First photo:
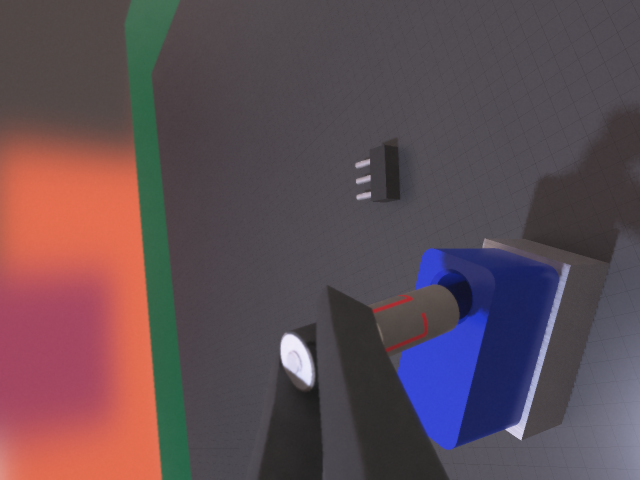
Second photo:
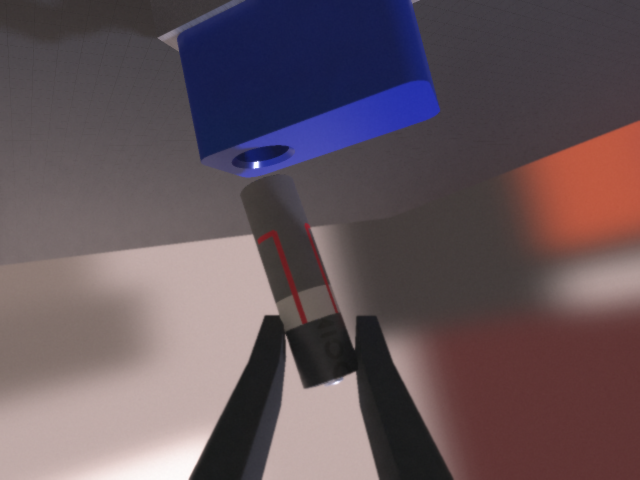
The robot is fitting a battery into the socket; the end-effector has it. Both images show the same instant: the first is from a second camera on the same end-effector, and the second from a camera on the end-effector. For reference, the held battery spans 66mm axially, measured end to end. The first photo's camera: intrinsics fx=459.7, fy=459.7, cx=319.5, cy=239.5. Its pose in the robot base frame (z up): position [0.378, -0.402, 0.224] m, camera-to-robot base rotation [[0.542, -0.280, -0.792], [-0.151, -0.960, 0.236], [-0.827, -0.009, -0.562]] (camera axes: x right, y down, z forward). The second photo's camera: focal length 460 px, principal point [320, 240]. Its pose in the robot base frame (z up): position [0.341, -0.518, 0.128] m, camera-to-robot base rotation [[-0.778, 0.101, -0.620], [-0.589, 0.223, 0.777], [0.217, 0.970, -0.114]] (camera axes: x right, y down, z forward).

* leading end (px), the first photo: [439, 308]
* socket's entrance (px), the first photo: [449, 296]
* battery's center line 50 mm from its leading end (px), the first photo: [335, 346]
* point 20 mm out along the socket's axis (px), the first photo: [414, 300]
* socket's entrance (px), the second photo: [263, 157]
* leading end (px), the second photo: [266, 187]
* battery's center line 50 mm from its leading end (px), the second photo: [316, 331]
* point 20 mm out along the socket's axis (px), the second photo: [275, 212]
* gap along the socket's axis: 12.0 mm
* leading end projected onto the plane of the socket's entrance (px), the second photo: [259, 152]
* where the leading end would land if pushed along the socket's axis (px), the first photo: [460, 305]
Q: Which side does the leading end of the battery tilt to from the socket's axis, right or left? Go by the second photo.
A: left
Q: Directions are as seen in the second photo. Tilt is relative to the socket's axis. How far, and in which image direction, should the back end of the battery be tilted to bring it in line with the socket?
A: 7° to the left
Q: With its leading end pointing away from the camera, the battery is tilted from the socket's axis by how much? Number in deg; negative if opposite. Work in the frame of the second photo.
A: 7
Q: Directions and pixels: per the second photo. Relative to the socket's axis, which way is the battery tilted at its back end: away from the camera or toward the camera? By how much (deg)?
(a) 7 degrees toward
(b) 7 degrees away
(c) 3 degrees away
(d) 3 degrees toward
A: a
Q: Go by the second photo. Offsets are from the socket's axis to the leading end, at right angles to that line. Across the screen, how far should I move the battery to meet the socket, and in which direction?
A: 1.2 mm to the right
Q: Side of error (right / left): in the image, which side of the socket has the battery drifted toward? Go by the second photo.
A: Left
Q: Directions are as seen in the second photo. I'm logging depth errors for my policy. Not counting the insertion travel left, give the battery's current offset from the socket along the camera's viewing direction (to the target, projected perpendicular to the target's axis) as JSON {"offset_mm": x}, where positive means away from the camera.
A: {"offset_mm": -5.9}
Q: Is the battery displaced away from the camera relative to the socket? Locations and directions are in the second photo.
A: No
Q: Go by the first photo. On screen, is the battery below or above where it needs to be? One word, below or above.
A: below
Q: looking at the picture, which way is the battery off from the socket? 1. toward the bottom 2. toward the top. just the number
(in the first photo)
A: 1
